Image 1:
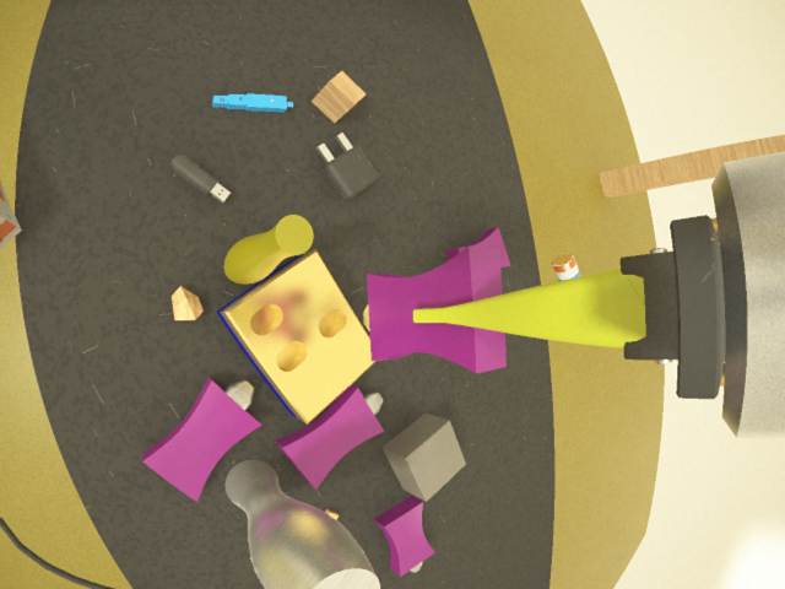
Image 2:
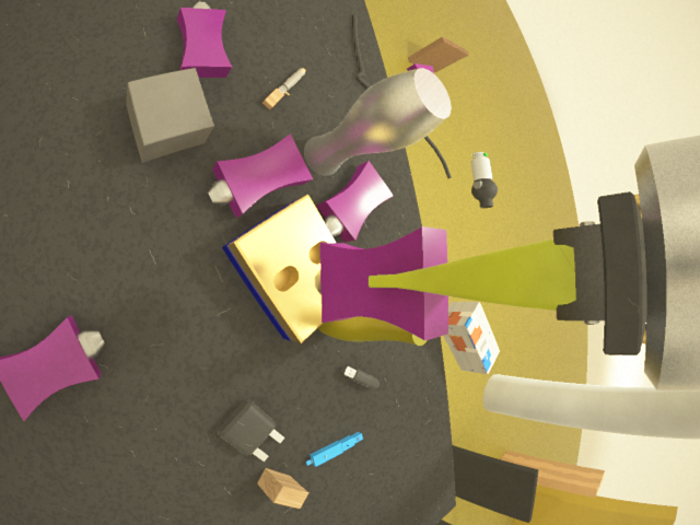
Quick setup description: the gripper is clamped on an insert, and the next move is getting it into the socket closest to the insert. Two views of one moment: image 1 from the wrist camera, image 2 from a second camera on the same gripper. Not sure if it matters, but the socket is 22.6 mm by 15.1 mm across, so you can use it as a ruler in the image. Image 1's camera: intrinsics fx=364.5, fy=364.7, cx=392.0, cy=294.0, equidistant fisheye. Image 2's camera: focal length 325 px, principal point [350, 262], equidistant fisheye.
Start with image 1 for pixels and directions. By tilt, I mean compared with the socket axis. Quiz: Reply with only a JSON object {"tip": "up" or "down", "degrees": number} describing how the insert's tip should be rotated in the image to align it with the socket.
{"tip": "up", "degrees": 2}
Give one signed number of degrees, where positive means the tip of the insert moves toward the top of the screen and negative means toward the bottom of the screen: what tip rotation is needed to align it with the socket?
2
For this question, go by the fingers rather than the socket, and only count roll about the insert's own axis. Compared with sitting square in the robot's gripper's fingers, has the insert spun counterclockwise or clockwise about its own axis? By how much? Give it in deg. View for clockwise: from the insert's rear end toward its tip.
0°
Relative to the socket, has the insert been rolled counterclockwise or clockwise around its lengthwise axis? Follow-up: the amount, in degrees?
Counterclockwise, 56°
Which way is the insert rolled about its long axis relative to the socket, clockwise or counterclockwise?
Counterclockwise
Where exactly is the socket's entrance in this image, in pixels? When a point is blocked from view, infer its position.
[332, 323]
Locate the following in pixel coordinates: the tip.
[368, 317]
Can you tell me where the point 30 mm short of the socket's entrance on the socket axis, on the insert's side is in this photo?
[355, 324]
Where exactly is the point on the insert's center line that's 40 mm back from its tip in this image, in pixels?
[411, 314]
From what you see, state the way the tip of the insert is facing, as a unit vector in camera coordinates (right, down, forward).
[-0.56, 0.09, 0.82]
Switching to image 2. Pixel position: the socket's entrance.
[286, 278]
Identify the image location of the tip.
[318, 282]
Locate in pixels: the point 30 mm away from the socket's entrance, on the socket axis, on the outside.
[306, 276]
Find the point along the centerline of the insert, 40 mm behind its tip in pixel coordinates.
[360, 282]
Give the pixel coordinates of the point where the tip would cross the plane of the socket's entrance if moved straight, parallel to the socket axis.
[286, 283]
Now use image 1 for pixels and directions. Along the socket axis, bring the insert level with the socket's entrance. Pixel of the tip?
[332, 317]
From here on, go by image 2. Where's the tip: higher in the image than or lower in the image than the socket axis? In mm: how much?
Lower, 3.7 mm
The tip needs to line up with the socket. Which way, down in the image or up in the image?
Up
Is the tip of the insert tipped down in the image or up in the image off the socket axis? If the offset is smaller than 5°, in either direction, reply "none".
none
